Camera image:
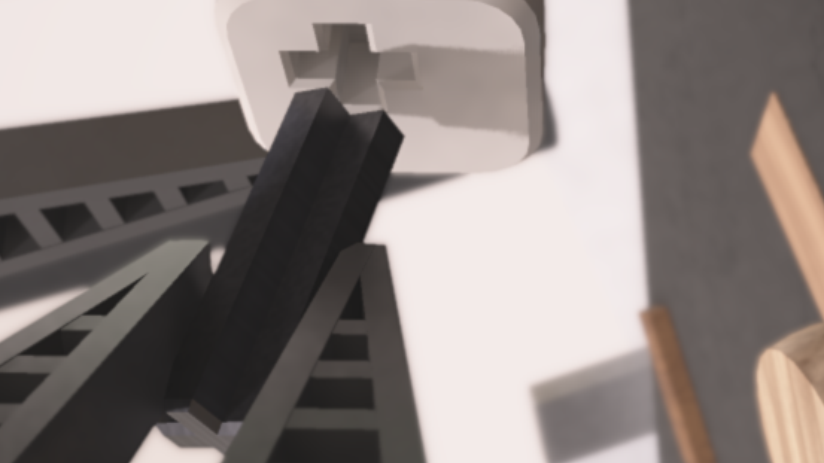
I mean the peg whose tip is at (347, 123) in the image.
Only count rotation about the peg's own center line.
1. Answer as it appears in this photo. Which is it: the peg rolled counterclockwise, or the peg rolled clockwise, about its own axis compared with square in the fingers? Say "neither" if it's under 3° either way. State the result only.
Counterclockwise
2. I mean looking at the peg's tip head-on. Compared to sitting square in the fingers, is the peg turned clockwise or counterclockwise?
Clockwise
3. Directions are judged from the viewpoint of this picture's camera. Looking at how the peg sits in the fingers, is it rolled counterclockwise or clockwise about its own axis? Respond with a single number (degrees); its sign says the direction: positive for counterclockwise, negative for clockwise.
+26
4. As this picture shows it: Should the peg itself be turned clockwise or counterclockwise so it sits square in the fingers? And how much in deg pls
26° clockwise
